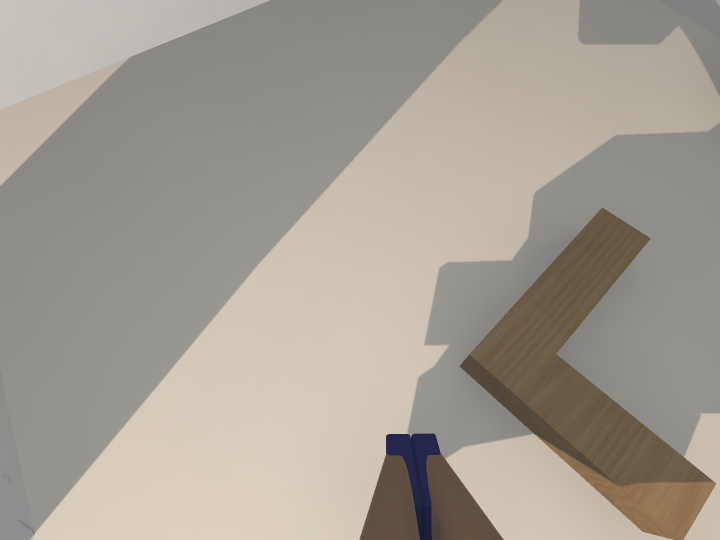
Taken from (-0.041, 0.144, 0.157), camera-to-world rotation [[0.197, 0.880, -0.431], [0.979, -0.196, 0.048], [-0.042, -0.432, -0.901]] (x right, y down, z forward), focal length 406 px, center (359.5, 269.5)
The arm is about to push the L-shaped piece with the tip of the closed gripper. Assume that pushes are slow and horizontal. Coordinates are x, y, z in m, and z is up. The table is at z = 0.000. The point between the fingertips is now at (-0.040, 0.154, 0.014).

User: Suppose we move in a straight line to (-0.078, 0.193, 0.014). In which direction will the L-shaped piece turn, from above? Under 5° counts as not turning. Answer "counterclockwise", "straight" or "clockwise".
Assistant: clockwise
